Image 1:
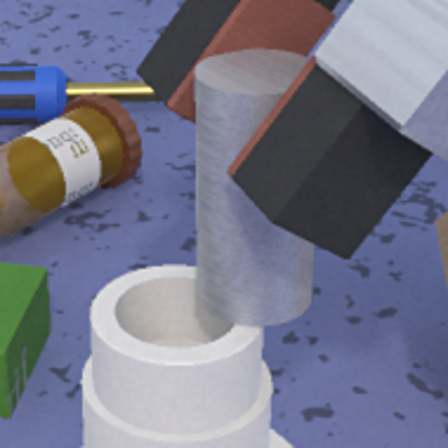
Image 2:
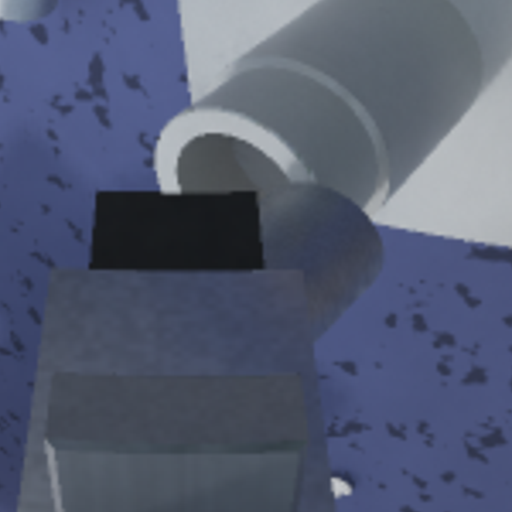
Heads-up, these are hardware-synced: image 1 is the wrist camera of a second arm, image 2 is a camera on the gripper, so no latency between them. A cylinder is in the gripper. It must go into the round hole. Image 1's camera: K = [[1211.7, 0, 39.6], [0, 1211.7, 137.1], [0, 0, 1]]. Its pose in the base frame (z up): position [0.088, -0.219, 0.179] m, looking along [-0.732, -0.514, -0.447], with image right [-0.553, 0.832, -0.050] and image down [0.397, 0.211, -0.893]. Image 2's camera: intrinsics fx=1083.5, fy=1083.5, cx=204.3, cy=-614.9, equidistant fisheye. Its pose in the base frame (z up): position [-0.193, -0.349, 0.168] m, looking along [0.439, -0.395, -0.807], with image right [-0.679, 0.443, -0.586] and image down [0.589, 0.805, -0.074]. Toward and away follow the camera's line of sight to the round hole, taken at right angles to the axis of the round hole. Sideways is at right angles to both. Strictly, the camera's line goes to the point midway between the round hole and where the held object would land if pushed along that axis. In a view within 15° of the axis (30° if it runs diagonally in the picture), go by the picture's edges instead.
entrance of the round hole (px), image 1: (176, 310)
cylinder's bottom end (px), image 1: (253, 294)
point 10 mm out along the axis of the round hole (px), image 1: (176, 263)
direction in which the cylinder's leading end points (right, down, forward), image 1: [0.06, 0.91, 0.42]
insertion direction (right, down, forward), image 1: [0.05, 0.89, 0.45]
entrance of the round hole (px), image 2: (236, 194)
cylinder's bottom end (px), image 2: (319, 239)
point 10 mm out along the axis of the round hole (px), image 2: (195, 226)
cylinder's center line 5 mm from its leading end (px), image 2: (301, 256)
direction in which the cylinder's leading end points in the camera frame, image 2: [0.59, 0.11, 0.80]
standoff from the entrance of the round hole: 0.5 mm
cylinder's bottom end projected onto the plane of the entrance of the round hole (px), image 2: (321, 237)
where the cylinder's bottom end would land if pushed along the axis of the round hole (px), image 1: (253, 296)
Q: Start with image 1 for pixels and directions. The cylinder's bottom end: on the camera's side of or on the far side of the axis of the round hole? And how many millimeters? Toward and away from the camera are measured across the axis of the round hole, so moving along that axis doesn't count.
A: far side, 5.3 mm
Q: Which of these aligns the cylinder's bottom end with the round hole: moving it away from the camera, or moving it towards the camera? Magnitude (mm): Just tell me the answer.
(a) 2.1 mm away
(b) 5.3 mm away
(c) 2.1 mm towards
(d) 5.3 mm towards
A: d
